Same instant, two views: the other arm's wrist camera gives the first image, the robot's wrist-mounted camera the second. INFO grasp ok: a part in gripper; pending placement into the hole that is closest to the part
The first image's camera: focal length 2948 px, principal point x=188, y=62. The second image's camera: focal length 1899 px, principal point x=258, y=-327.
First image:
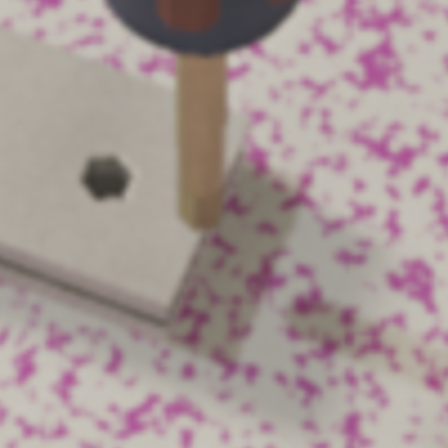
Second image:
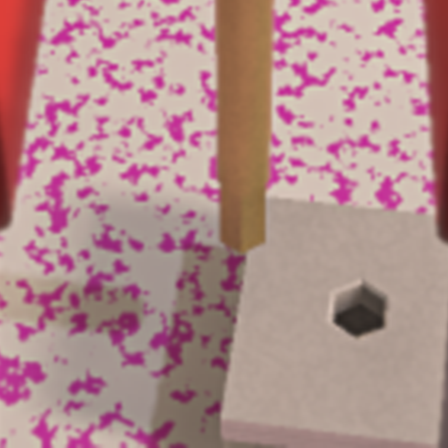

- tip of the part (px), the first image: x=200, y=212
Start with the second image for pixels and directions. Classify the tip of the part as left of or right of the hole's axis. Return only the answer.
left
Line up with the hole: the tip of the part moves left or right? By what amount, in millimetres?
right, 11.7 mm
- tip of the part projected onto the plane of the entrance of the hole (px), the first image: x=198, y=238
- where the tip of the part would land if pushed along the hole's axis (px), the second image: x=244, y=268
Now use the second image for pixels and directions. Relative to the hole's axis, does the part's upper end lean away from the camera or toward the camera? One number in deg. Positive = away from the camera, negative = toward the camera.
2
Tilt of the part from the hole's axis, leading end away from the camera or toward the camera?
toward
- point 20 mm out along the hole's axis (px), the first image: x=110, y=94
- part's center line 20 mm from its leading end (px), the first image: x=201, y=132
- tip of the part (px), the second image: x=242, y=232
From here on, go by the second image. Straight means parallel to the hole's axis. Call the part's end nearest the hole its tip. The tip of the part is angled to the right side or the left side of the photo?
It is angled to the left side.
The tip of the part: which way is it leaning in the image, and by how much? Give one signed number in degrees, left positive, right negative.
2°
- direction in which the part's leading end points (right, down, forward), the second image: [-0.01, 0.77, 0.63]
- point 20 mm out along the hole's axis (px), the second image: x=360, y=197
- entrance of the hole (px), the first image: x=107, y=177
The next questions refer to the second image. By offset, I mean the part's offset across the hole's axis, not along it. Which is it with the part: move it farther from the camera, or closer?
Move it closer to the camera, 4.8 mm.
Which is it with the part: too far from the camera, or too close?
Too far from the camera, 4.8 mm.
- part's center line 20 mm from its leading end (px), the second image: x=243, y=110
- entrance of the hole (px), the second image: x=358, y=309
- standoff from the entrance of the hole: 6.7 mm
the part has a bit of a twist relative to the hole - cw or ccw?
ccw
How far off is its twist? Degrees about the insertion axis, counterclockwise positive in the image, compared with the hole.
+7
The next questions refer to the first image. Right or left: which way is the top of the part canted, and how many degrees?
Left, 2 degrees
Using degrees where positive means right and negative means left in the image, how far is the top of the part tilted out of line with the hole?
-2°
